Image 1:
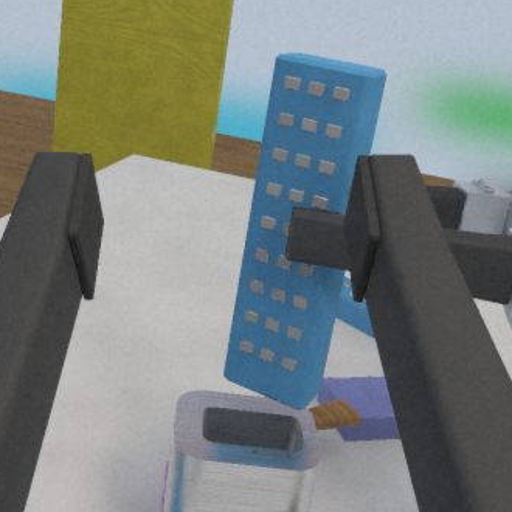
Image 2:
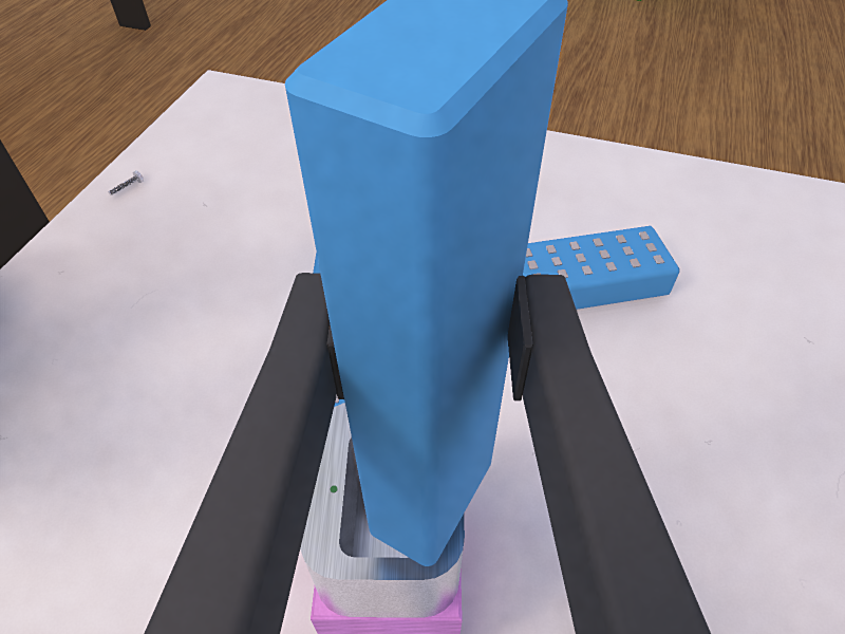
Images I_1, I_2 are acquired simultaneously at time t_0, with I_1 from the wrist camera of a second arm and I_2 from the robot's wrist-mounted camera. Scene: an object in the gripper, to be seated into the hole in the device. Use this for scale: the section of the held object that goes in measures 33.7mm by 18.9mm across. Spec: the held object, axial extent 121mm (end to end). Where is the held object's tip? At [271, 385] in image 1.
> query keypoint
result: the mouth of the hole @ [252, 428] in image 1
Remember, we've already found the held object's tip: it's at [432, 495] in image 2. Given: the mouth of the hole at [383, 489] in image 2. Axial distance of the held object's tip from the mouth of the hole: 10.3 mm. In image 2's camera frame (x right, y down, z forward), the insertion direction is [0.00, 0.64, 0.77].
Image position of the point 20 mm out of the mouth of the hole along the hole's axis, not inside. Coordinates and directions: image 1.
[261, 379]
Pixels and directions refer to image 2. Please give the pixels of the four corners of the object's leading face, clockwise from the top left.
[434, 434], [487, 461], [429, 564], [373, 531]
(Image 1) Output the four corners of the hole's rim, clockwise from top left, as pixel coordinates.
[202, 405], [299, 416], [306, 452], [201, 441]
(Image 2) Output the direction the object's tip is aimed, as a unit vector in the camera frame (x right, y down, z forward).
[0.00, 0.64, 0.77]
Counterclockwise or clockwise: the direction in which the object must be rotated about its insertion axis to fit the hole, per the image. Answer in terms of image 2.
counterclockwise
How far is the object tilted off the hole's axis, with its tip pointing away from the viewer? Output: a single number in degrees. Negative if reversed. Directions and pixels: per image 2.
+1
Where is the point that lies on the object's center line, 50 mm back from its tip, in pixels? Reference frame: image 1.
[294, 263]
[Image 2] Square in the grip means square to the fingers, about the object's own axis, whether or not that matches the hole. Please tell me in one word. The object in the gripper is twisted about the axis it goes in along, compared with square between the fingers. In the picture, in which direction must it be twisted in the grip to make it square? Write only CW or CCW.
CCW
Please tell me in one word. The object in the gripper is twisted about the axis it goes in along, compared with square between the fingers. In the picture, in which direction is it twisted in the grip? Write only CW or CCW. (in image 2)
CW
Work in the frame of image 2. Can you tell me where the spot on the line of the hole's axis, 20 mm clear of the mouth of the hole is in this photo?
[379, 455]
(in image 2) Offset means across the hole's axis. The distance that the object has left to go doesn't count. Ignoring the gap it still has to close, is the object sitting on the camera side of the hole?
Yes
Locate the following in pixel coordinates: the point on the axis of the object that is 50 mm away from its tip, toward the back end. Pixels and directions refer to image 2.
[433, 387]
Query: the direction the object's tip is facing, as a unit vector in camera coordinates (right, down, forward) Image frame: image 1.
[-0.14, 0.94, 0.30]
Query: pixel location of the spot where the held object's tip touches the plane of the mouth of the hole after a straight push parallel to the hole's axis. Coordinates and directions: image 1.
[266, 409]
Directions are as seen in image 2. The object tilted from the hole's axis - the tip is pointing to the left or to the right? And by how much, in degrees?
0 deg
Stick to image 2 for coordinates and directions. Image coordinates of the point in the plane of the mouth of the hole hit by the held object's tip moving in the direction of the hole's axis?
[431, 511]
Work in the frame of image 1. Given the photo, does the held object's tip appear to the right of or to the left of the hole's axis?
Right
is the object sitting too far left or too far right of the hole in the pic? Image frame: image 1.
too far right
